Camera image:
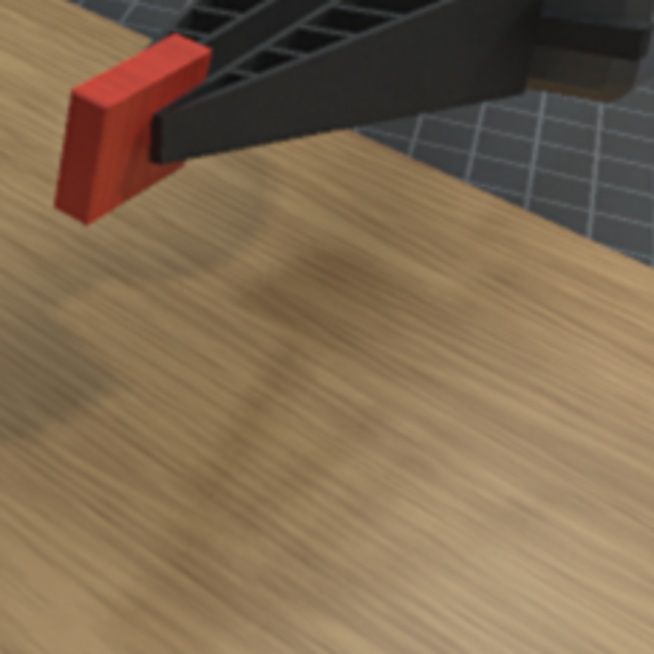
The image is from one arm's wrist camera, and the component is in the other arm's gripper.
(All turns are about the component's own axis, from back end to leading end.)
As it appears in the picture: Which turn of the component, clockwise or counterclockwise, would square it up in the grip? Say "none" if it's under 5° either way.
counterclockwise
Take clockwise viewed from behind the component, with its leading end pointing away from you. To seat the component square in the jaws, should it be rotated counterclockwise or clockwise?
clockwise
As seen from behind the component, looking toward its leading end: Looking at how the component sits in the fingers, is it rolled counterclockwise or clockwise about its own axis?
counterclockwise
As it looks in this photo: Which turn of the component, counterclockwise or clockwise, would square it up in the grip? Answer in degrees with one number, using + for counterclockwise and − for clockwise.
13
